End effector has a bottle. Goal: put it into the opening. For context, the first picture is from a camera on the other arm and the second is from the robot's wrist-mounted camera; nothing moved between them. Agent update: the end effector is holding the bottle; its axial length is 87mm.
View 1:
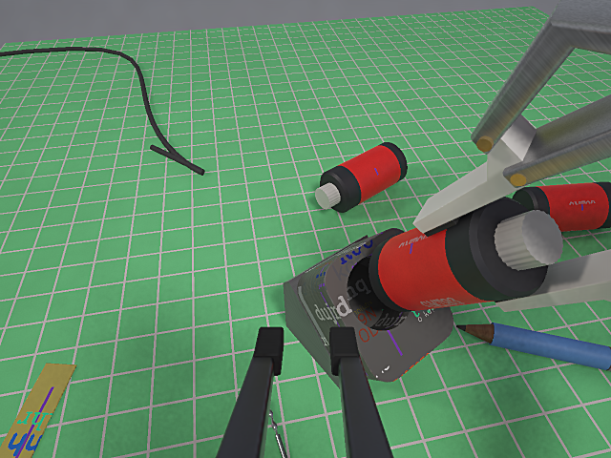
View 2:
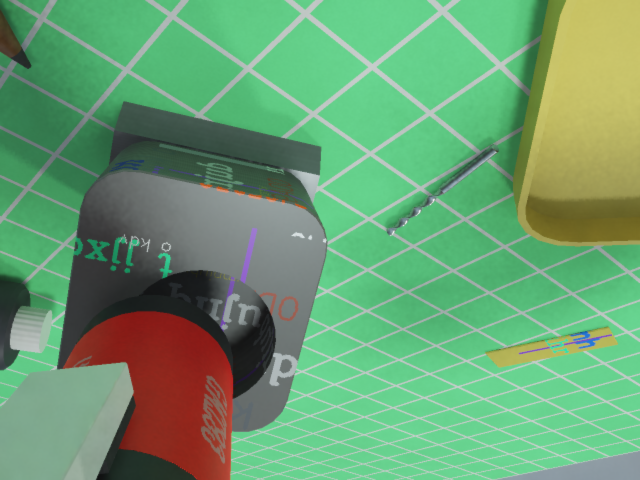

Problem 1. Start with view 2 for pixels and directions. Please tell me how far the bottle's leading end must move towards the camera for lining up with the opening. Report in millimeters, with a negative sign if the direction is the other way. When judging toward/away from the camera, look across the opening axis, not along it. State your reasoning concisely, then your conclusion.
View 2: leading end at [155, 362], opening at [200, 340]
View 1: leading end at [398, 274], opening at [380, 291]
Let g be the gap along the axis, d the offset away from view 2's camera, and s the offset to the right in view 2
s ≈ -10.3 mm
In view 2 it looks 6.0 mm out along the axis: 0.46 g + 0.88 d + 0.06 s = 6.0
In view 1 it looks 11.1 mm out along the axis: 0.53 g - 0.33 d - 0.78 s = 11.1
Solving: g = 7.9 mm, d = 3.4 mm
Final answer: 3.4

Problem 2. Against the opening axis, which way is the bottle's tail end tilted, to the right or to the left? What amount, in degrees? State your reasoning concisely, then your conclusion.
Leading end at [155, 362]
30 mm back along its center line: [137, 435]
If it were straight, that would be at [140, 434]
The difference has a component of 2.7 px to the left
At about 4.95 px/mm, that's 2.7 / 4.95 = 0.5 mm
Its tail end leans asin(0.5 / 30) = 1° that way, so its leading end points to the right
Final answer: 1° left

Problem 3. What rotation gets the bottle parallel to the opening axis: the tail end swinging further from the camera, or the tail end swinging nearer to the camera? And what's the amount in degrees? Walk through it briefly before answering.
If it were straight, the bottle would be seen about 30° from end-on
It's seen about 30° from end-on
Its tail end leans 30 - 30 = 0°
Final answer: 0°
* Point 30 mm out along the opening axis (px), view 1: [414, 285]
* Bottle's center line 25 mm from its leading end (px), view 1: [428, 266]
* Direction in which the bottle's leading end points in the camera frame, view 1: [-0.38, 0.25, 0.89]
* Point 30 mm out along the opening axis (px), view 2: [194, 404]
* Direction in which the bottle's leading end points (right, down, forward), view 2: [-0.12, -0.32, 0.94]
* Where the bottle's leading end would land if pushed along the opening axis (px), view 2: [159, 347]
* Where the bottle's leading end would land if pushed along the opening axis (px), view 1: [390, 276]

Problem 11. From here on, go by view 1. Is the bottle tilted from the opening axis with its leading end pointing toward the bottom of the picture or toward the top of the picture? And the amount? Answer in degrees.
1° down

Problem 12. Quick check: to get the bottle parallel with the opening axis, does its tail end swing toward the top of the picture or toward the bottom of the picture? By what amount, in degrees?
1° down

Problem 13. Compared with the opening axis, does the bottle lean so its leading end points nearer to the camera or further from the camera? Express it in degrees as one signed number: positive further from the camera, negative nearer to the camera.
-1

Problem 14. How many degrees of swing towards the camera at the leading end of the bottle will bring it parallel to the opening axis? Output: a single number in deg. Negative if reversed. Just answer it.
-1
